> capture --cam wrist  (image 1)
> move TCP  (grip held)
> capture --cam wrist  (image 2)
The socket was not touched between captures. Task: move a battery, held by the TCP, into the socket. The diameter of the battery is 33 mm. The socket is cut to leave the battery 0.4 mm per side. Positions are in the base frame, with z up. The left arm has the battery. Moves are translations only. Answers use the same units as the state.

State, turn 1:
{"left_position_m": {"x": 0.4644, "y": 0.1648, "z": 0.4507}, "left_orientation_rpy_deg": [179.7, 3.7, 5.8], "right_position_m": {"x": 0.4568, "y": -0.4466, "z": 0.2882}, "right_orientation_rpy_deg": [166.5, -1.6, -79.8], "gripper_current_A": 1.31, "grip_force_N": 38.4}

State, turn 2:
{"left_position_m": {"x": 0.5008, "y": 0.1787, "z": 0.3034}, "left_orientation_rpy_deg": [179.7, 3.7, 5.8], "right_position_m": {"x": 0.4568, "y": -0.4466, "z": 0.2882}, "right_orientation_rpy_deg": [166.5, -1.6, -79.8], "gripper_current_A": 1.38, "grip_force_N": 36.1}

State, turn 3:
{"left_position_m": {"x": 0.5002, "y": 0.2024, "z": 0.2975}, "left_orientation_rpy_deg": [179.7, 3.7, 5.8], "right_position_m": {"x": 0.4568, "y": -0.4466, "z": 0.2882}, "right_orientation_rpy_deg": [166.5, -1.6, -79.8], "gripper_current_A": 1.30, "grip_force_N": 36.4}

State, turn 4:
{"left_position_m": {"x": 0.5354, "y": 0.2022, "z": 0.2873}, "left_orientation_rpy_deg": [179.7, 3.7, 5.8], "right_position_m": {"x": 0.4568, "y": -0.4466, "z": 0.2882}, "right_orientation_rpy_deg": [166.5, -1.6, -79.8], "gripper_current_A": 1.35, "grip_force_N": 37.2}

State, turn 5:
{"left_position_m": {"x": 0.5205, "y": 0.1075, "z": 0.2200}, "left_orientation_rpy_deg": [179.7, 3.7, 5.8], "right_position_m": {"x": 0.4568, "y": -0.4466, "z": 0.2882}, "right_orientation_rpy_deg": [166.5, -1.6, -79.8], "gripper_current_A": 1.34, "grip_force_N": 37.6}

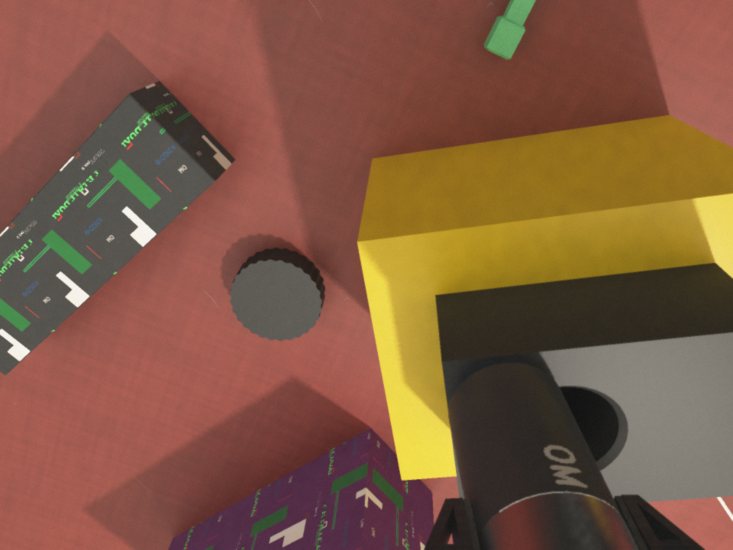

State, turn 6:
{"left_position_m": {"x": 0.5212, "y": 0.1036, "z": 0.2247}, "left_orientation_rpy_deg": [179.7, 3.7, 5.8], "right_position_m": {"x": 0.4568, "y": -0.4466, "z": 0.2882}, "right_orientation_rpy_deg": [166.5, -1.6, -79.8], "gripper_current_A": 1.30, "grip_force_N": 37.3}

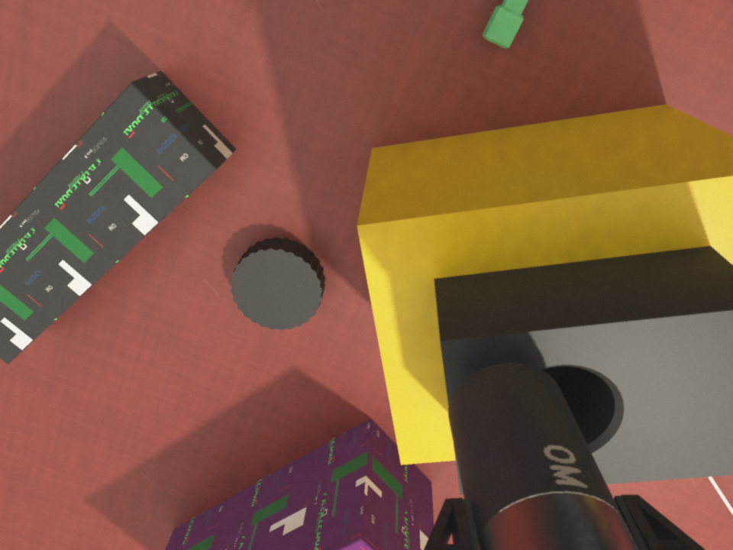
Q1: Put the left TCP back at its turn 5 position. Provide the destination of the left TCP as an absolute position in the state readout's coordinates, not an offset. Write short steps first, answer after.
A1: Now at {"x": 0.5212, "y": 0.1036, "z": 0.2247}
Move by {"x": -0.0007, "y": 0.0039, "z": -0.0047}
x: 0.5212 - 0.0007 = 0.5205
y: 0.1036 + 0.0039 = 0.1075
z: 0.2247 - 0.0047 = 0.2200
So: {"x": 0.5205, "y": 0.1075, "z": 0.2200}
